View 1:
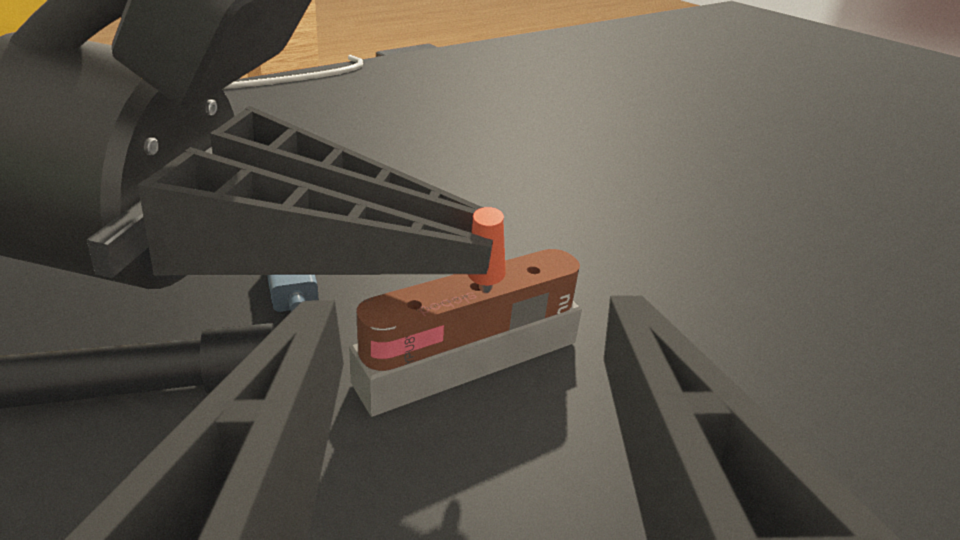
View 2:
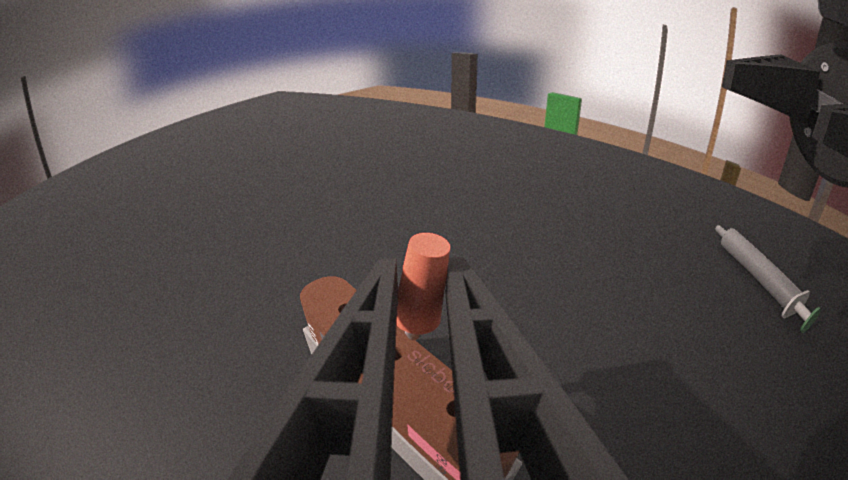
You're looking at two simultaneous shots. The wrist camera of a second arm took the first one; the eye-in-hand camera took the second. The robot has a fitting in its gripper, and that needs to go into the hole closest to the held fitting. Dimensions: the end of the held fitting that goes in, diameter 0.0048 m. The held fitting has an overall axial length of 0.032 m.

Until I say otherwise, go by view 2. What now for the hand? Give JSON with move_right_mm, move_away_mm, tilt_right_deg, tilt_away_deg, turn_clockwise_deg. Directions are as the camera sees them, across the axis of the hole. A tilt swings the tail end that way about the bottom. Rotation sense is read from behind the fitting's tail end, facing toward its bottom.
{"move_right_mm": -5.7, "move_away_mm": -3.4, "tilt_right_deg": -8, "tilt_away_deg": 2, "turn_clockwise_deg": 0}
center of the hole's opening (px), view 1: [476, 286]
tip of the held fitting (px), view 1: [485, 290]
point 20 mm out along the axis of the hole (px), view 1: [481, 237]
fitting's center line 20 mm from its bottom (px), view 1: [487, 245]
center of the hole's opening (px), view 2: [393, 353]
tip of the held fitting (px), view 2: [412, 336]
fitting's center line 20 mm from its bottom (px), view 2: [422, 283]
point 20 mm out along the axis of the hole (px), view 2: [388, 301]
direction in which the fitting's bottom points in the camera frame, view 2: [-0.14, 0.82, 0.56]
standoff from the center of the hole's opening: 0.0028 m
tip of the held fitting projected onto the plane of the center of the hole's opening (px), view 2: [413, 343]
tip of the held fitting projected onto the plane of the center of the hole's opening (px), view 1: [485, 297]
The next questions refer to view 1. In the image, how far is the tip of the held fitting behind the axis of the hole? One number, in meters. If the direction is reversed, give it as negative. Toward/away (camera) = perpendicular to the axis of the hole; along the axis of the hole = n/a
-0.0058
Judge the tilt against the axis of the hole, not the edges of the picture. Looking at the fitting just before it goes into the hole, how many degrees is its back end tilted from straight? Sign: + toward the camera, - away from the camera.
+8°
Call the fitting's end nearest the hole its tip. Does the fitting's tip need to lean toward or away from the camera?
It needs to lean toward the camera.
